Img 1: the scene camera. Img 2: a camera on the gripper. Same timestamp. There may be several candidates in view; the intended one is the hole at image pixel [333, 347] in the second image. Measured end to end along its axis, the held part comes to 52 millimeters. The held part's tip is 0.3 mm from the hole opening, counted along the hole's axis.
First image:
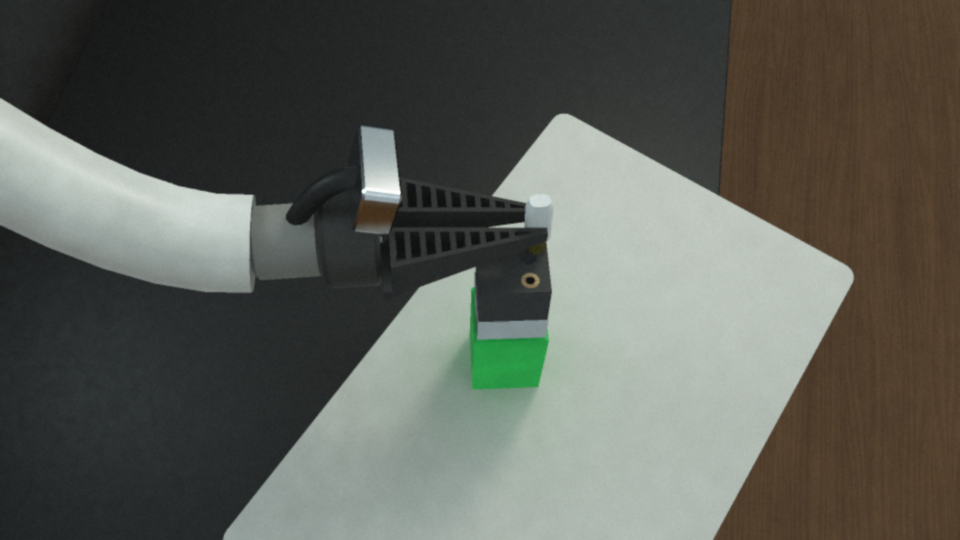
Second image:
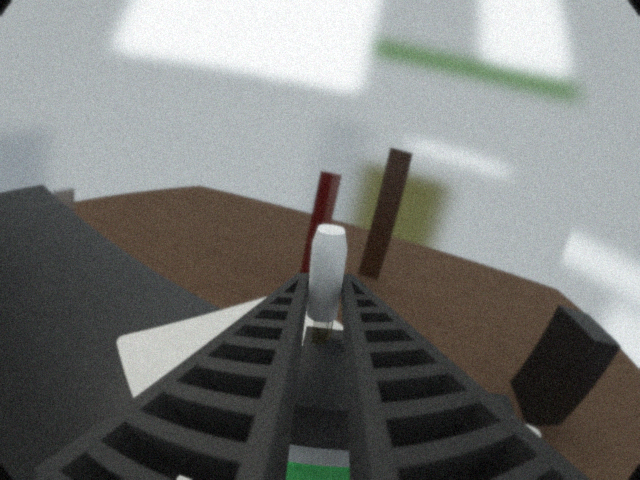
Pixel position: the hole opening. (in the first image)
(528, 257)

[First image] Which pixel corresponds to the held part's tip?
(536, 248)

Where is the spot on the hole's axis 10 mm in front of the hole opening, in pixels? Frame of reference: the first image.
(529, 249)

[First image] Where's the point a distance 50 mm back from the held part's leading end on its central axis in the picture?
(540, 202)

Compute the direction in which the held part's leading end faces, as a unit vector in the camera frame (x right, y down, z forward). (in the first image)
[0.00, 0.56, 0.83]

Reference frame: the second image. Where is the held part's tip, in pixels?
(318, 336)

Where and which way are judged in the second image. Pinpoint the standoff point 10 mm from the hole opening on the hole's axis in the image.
(336, 330)

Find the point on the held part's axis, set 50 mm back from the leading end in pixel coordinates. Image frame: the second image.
(330, 235)

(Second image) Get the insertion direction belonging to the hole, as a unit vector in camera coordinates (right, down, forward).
[-0.09, 0.95, 0.29]

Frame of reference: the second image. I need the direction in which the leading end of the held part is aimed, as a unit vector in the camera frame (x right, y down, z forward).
[-0.09, 0.95, 0.31]

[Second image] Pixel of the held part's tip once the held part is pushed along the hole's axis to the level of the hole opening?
(318, 336)

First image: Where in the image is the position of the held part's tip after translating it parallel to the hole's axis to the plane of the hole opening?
(536, 248)

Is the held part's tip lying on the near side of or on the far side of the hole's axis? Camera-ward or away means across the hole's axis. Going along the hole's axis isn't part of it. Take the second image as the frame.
Far side

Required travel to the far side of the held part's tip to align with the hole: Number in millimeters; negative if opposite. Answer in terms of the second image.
-5.8

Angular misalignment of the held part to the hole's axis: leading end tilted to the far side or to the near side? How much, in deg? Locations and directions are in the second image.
Far side, 1°

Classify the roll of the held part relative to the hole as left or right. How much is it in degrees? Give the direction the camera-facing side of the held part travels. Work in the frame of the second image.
Right, 3°

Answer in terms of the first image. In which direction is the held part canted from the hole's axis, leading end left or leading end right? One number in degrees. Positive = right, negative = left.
1

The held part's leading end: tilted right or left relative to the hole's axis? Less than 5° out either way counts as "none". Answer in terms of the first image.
none
